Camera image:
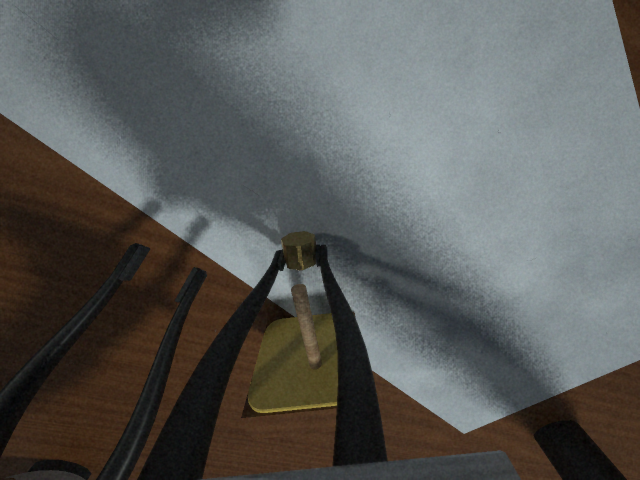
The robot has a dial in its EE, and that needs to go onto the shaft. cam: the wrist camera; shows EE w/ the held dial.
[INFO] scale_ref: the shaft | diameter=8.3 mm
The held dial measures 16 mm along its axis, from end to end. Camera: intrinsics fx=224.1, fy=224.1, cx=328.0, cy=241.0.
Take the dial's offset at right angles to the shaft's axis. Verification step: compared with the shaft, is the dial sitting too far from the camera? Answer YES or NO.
YES

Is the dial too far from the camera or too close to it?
Too far from the camera, by 25.6 mm.

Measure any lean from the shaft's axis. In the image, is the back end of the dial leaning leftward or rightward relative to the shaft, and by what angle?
Rightward, 3°

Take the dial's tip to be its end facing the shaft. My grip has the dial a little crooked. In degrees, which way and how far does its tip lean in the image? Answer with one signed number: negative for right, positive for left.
3°

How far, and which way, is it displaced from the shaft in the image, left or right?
4.9 mm right
